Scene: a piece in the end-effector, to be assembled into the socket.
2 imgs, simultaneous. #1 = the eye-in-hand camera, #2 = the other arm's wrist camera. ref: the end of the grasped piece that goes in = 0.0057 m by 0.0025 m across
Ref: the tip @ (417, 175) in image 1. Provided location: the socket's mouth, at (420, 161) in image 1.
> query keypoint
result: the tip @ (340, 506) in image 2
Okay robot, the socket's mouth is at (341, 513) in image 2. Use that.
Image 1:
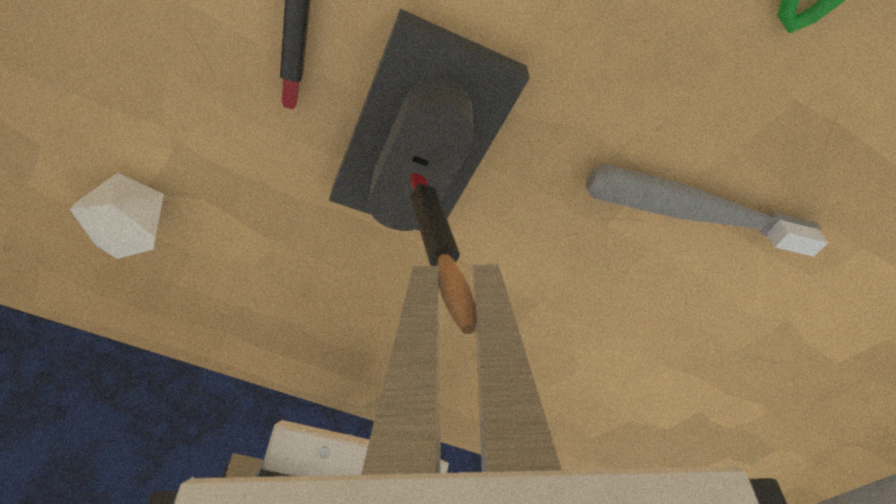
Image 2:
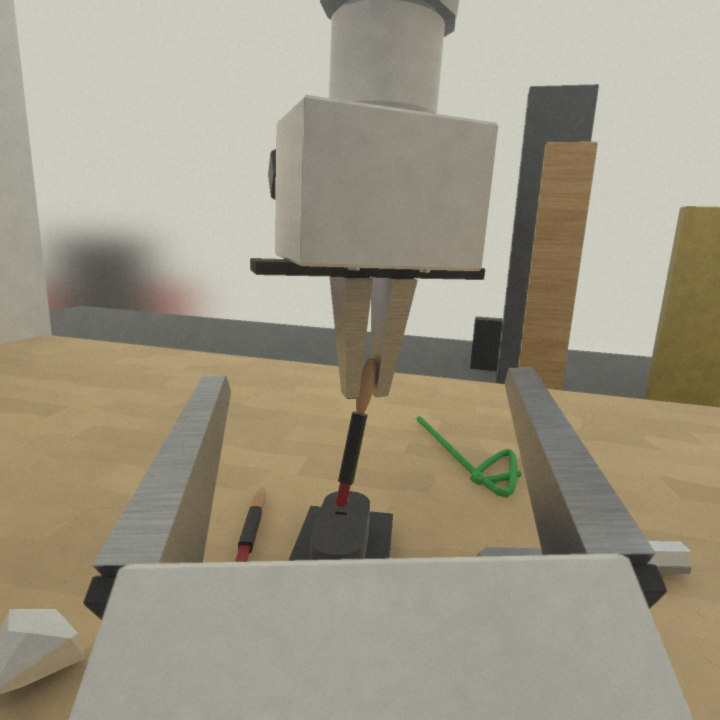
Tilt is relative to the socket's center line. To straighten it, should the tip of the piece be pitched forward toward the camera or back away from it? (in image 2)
The tip should be pitched back away from the camera.
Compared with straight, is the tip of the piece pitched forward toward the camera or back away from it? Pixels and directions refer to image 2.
The tip is pitched forward toward the camera.
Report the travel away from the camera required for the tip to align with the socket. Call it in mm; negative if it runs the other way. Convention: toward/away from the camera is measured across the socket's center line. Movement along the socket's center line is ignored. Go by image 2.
2.6
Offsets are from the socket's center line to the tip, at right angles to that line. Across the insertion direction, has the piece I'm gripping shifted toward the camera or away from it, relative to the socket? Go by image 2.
It has shifted toward the camera.
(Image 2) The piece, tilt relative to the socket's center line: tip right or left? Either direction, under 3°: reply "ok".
left
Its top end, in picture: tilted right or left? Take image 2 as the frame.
right
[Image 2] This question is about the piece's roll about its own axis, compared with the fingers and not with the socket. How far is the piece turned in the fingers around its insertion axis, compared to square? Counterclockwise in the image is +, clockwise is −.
-30.3°
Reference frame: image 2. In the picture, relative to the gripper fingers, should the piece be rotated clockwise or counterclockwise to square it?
It should be rotated counterclockwise.
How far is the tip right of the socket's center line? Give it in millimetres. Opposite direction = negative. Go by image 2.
-0.4
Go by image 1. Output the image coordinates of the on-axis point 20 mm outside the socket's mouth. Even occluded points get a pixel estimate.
(418, 194)
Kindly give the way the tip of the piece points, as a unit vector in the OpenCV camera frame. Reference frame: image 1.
[-0.20, -0.59, 0.78]
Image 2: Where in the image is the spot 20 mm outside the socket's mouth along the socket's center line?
(342, 479)
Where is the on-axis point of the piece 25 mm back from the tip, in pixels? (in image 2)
(350, 460)
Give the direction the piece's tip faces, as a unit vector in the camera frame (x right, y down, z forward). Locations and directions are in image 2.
[-0.20, 0.98, 0.07]
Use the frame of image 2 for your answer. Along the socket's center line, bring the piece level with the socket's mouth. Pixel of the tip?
(340, 516)
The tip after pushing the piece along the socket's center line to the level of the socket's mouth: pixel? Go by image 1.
(417, 166)
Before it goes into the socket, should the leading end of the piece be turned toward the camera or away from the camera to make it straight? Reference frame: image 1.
toward
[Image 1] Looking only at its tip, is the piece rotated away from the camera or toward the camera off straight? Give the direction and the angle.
Away from the camera, 7.6°
